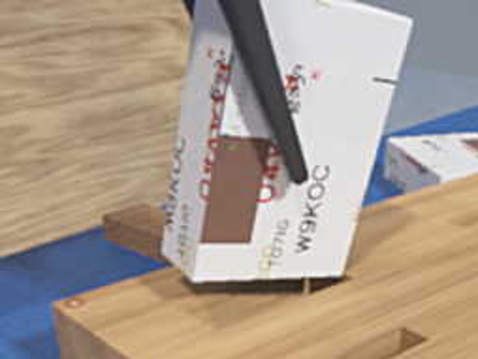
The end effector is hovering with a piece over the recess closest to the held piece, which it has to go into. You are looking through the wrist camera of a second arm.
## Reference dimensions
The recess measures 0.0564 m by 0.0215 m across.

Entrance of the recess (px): [267, 291]
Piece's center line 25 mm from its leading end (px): [271, 186]
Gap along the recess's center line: 6.4 mm
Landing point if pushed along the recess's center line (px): [254, 284]
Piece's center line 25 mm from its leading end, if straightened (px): [253, 185]
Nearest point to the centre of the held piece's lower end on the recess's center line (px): [267, 272]
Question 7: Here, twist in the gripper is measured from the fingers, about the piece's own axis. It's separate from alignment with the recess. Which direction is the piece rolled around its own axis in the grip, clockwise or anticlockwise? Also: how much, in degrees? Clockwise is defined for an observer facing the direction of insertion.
Anticlockwise, 12°
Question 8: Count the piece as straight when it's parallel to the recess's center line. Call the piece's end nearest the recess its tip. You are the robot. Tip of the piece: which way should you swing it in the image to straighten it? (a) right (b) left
a
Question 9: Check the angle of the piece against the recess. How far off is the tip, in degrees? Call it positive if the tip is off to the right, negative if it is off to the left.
-12°
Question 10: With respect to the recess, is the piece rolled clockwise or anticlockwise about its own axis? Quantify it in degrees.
Clockwise, 8°
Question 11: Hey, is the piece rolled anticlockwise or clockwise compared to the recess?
Clockwise
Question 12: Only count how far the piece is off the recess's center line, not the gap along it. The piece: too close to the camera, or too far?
Too far
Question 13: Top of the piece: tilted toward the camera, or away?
Away
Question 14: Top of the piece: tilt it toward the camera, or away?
Toward
